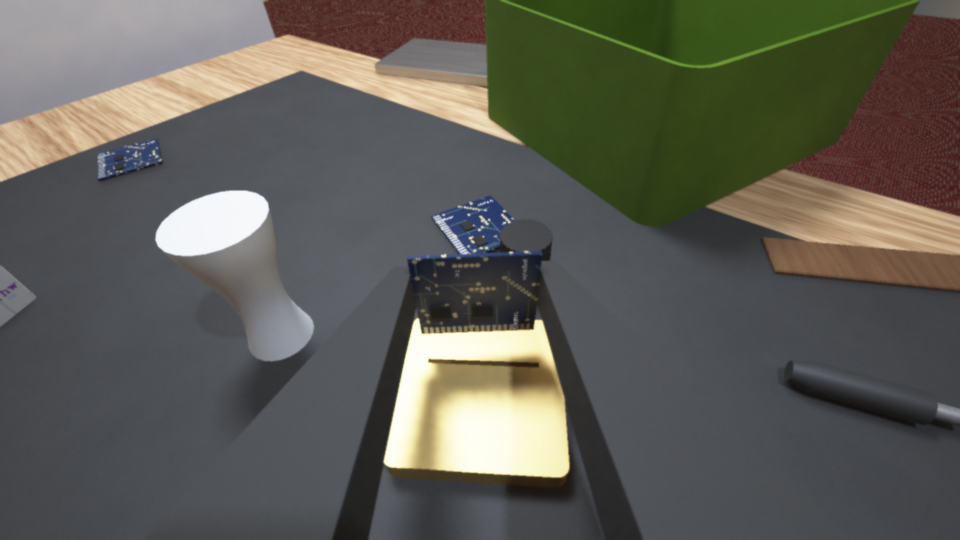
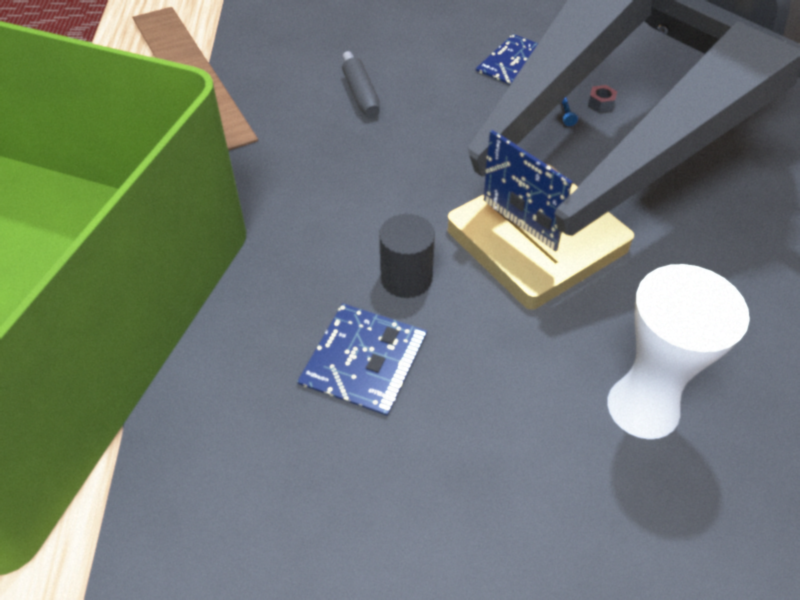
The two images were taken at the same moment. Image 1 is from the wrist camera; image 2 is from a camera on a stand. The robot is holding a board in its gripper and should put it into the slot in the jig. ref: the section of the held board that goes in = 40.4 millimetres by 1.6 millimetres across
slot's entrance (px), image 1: [482, 362]
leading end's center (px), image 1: [477, 330]
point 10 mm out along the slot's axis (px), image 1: [481, 346]
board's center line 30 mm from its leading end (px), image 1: [475, 271]
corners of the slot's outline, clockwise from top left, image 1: [428, 358], [539, 362], [539, 367], [427, 363]
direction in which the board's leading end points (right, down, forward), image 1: [0.02, 0.72, 0.70]
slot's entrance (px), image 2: [524, 233]
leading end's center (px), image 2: [519, 225]
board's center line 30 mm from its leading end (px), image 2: [527, 169]
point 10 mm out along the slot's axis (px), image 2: [527, 217]
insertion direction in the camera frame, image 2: [-0.01, 0.63, 0.78]
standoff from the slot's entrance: 0.011 m
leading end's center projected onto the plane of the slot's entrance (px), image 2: [516, 242]
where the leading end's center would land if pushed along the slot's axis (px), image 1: [478, 348]
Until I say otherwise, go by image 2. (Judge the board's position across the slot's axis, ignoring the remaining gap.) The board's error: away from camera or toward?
Toward the camera.
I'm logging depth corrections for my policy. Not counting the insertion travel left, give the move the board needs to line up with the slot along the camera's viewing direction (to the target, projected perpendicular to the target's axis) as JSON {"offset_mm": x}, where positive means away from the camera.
{"offset_mm": 6}
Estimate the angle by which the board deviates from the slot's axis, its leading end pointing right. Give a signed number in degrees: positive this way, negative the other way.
1
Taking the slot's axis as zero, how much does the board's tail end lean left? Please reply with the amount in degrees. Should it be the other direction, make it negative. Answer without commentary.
1
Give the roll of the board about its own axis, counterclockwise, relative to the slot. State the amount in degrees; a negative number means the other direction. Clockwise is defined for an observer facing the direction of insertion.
6
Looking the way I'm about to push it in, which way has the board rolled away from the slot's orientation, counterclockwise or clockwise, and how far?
Counterclockwise, 6°.
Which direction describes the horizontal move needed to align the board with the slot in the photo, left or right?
Right
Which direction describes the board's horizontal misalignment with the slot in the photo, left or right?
Left
